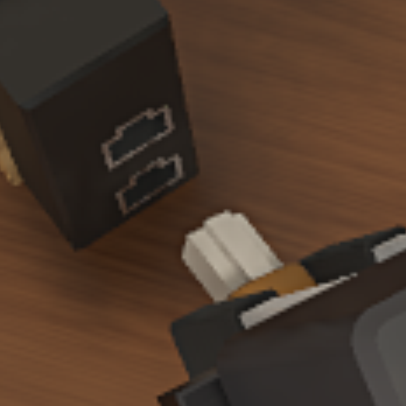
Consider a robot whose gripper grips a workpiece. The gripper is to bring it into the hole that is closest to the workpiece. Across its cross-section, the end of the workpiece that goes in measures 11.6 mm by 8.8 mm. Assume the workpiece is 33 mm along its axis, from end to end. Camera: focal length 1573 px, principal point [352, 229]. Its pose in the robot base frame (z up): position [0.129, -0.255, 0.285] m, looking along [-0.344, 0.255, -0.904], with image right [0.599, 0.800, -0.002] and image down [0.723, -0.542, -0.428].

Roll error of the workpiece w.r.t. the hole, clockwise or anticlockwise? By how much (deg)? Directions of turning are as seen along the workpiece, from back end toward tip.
20° clockwise
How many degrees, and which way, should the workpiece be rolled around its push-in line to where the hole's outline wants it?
20° counterclockwise.
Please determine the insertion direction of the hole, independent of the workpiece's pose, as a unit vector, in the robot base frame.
[-1.00, 0.00, 0.00]
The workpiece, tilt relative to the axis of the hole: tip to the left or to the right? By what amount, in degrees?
0°
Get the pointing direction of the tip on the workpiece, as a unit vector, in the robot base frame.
[-1.00, 0.01, -0.04]
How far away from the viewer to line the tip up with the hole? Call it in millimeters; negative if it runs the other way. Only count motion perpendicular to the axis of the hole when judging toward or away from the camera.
-2
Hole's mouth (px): [138, 137]
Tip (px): [210, 234]
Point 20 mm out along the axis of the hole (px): [199, 215]
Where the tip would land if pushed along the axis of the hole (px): [138, 142]
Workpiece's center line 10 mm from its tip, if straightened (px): [242, 274]
